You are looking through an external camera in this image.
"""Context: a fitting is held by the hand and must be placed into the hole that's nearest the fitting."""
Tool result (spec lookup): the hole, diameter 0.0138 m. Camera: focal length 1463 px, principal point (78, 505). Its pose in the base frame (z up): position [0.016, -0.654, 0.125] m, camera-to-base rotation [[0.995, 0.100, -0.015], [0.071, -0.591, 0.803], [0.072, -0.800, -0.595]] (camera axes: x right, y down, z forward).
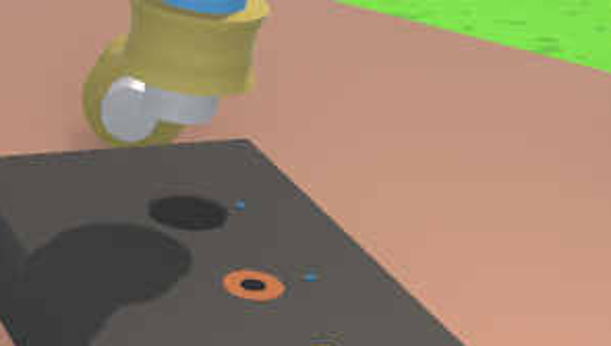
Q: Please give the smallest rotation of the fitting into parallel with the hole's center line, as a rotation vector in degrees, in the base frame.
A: [2, -4, 0]

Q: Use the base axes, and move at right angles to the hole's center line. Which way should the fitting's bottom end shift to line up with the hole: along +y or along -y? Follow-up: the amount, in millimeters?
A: +y, 6.2 mm

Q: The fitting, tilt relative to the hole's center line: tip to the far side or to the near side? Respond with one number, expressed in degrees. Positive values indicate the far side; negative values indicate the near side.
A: -2

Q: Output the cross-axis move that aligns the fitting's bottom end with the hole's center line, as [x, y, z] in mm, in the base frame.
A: [3.8, 6.2, 0.0]

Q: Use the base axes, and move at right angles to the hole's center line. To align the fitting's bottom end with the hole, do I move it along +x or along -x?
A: +x

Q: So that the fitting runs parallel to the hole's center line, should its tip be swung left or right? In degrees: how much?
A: Right, 3 deg

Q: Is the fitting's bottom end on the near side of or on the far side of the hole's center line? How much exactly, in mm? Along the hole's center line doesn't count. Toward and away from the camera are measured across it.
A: Near side, 6.4 mm
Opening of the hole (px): (187, 211)
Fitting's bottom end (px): (177, 111)
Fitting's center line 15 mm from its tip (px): (194, 18)
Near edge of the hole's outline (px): (185, 228)
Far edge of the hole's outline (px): (189, 194)
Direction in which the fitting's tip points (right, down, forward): [-0.14, 0.81, 0.57]
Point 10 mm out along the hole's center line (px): (194, 157)
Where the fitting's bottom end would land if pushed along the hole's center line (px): (164, 225)
